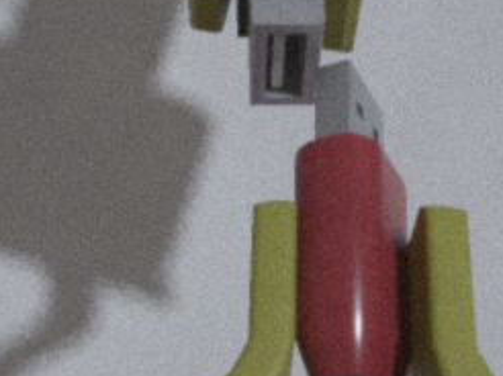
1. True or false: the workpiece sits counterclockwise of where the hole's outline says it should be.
True.
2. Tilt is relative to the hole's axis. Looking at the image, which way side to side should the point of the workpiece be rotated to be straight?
Left
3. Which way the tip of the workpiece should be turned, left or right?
It should be turned to the left.
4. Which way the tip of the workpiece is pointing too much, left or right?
It points too much to the right.
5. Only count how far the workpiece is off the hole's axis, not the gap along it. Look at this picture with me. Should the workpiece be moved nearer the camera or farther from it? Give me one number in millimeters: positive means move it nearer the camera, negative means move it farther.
+3 mm
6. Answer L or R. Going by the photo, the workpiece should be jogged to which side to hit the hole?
L
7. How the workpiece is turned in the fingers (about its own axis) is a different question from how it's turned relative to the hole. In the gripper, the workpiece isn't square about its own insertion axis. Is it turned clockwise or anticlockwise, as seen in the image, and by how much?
anticlockwise, 27°
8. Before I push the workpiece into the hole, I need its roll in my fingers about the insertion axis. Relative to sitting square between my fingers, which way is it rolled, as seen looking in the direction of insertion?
Counterclockwise
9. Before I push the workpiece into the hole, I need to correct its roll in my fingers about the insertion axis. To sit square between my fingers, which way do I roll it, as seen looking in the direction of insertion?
Clockwise
